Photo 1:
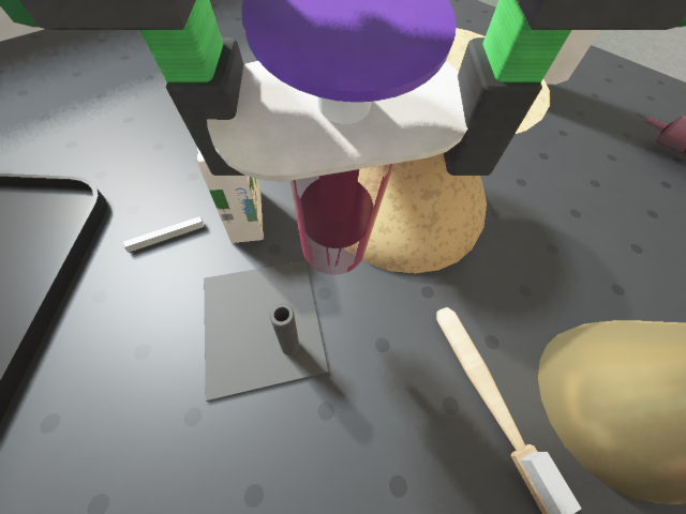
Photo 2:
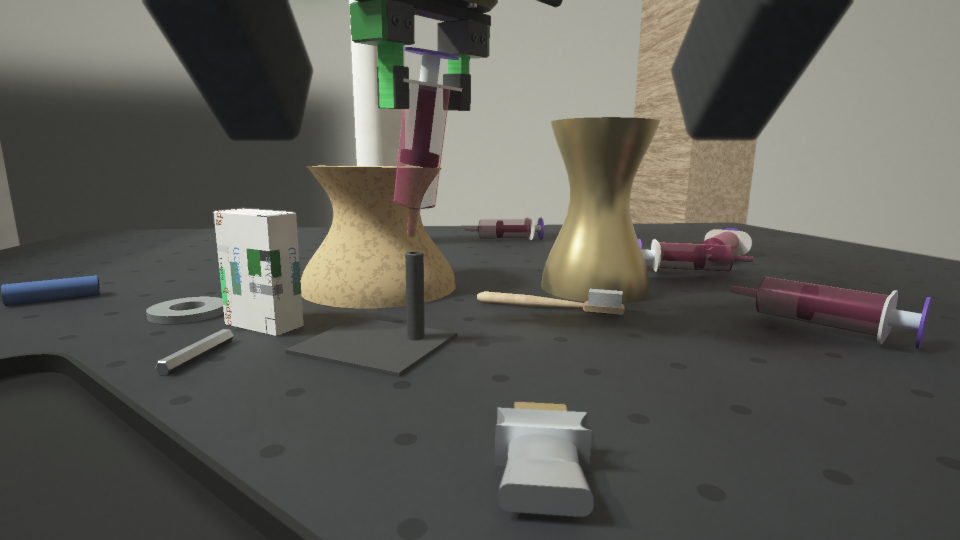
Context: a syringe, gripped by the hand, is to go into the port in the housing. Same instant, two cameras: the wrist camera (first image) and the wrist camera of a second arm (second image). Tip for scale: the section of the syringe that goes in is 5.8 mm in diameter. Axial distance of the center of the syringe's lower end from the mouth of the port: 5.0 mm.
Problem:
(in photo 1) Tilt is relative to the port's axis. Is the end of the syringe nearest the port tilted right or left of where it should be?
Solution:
right
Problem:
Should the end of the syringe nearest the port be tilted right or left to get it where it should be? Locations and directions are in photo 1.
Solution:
left
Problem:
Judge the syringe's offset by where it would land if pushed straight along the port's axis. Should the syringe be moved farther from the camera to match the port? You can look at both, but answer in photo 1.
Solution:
No
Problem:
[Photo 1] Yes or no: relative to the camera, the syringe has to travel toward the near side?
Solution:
Yes
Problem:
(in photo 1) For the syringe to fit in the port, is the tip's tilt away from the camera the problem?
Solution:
Yes
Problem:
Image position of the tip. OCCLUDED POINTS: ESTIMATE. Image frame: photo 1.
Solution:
[332, 261]
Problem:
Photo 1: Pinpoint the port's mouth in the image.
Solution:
[281, 314]
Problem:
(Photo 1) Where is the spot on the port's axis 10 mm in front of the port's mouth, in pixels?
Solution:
[279, 304]
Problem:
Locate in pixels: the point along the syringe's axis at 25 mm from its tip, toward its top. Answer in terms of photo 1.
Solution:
[334, 238]
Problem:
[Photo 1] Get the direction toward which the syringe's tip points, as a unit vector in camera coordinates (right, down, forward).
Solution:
[-0.05, 0.35, 0.94]
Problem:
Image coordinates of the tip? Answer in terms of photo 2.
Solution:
[410, 235]
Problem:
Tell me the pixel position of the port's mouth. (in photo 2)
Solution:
[414, 252]
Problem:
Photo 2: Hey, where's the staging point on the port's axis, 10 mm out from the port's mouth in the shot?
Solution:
[414, 233]
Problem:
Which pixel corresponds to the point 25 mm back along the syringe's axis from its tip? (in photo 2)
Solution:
[415, 192]
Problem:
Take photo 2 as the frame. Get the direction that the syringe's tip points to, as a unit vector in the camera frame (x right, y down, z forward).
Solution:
[-0.16, 0.93, 0.33]
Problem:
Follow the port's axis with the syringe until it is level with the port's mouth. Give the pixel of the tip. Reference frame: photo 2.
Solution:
[411, 243]
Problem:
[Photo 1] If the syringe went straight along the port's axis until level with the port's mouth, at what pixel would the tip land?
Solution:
[332, 267]
